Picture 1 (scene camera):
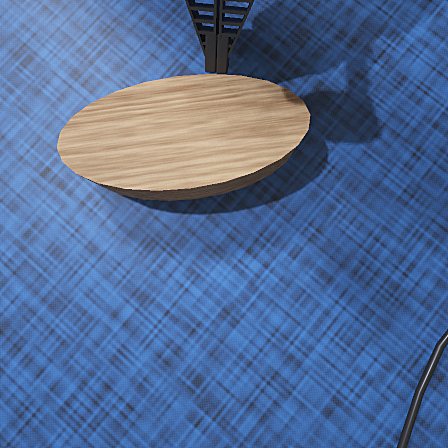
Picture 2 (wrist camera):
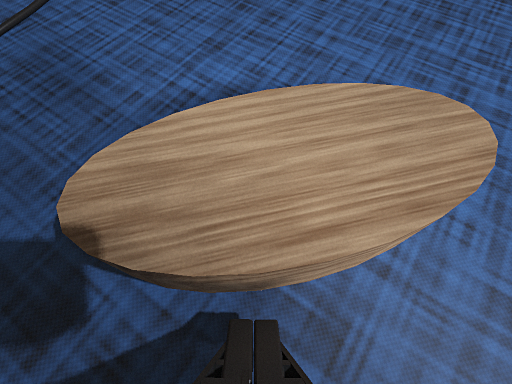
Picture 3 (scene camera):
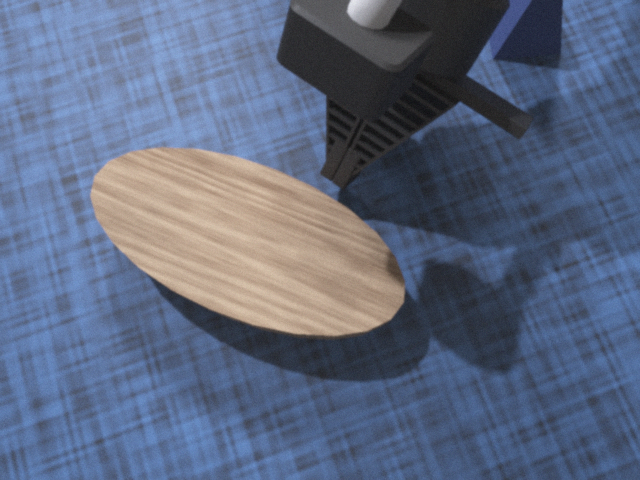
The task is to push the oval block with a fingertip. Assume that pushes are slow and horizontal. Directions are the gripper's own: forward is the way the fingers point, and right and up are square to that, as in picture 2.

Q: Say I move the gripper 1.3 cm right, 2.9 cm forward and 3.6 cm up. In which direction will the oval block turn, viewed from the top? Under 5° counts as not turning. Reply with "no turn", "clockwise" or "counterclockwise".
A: no turn
